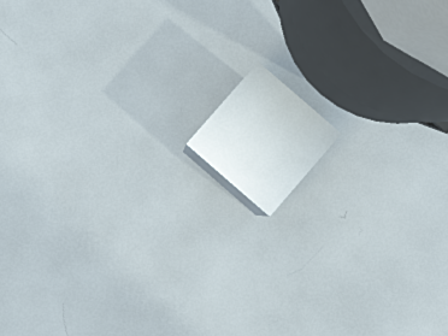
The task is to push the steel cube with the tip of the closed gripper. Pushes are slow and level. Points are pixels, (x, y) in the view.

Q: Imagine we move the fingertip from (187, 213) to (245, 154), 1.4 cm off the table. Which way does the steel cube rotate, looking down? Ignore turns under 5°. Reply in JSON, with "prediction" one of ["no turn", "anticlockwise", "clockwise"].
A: {"prediction": "no turn"}
